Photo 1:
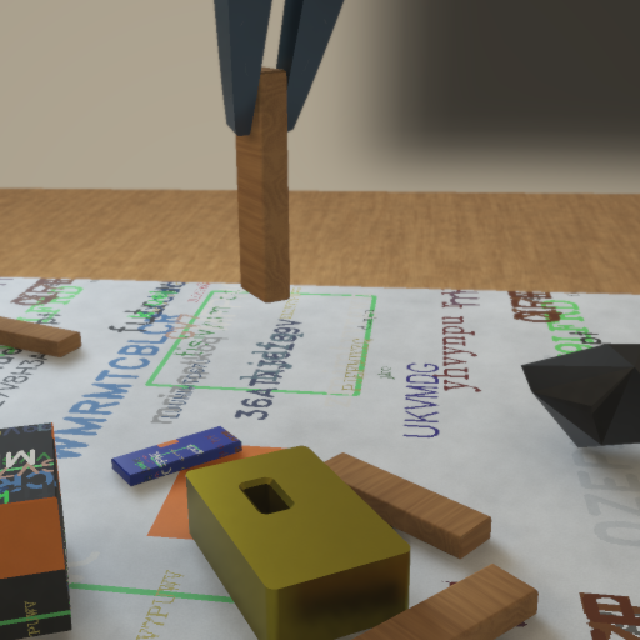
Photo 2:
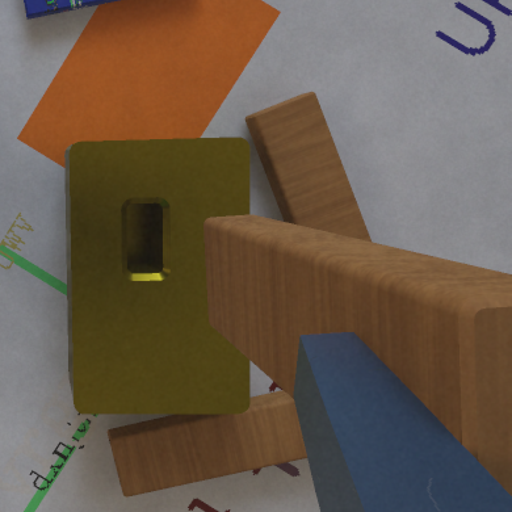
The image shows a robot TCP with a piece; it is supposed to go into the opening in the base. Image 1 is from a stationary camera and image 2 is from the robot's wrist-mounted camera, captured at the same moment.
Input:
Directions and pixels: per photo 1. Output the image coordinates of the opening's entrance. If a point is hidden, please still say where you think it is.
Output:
(266, 495)

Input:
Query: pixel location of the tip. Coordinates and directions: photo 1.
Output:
(265, 293)

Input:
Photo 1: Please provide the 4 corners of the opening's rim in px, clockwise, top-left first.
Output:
(242, 484), (268, 478), (291, 505), (264, 512)

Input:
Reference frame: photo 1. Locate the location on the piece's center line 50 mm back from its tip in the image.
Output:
(261, 160)

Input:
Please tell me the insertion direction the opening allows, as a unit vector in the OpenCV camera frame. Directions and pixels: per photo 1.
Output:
[0.03, 0.94, 0.33]

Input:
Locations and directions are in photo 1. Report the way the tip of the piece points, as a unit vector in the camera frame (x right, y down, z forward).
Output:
[0.03, 0.94, 0.33]

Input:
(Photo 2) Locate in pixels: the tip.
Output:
(232, 271)

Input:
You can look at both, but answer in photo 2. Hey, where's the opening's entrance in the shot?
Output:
(145, 239)

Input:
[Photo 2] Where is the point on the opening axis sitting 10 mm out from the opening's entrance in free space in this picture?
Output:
(151, 242)

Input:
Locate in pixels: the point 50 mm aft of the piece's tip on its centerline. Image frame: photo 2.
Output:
(351, 334)

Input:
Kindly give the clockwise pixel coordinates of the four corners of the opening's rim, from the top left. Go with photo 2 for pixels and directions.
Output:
(127, 204), (163, 203), (164, 274), (128, 274)

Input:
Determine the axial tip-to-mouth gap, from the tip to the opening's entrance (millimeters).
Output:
83.0 mm

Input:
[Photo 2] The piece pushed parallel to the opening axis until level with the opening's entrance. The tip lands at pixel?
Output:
(155, 229)

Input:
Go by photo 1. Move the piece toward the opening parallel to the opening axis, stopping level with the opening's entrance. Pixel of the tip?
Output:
(270, 489)

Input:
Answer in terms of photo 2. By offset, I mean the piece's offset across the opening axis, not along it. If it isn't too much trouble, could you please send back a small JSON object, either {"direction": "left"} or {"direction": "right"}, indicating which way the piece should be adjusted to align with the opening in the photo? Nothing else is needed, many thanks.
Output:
{"direction": "left"}

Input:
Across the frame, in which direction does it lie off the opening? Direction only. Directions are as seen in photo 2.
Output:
right

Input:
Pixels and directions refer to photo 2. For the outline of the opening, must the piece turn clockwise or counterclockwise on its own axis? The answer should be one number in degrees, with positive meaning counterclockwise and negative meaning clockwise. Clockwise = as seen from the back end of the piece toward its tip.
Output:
-3

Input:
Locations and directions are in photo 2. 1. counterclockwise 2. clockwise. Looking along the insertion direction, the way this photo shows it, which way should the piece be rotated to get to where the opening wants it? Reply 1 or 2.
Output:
2

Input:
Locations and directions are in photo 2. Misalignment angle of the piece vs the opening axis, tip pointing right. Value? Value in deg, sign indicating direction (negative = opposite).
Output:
0

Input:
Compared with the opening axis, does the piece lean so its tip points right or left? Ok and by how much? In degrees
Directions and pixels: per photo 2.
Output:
0°

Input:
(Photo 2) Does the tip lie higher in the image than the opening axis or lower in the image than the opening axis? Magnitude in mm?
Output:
higher, 3.0 mm

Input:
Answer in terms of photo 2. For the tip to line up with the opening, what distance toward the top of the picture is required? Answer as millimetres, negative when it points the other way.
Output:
-3.0

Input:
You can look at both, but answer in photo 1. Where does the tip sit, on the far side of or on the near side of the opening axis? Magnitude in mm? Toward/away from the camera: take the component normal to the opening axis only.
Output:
far side, 3.9 mm
